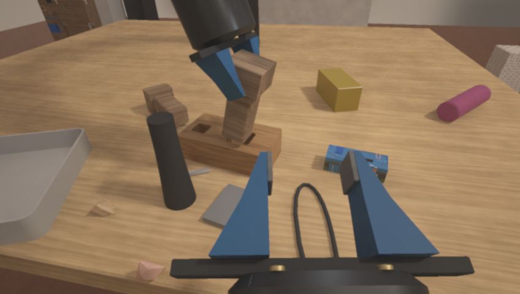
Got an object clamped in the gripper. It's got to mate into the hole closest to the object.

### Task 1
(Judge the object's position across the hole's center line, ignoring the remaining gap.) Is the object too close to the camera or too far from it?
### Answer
Too close
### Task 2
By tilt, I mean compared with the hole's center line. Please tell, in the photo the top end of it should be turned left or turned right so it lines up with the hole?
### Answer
left
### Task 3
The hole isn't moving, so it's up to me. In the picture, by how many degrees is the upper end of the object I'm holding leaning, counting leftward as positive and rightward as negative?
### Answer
-12°
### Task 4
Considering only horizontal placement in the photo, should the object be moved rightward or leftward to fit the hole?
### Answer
It should be moved rightward.
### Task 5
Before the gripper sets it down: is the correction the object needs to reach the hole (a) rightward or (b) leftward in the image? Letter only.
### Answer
a
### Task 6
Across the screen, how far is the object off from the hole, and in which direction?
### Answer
4 mm to the left
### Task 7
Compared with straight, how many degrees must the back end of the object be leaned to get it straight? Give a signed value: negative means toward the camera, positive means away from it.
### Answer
+6°
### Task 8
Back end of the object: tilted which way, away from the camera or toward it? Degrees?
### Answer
Toward the camera, 6°
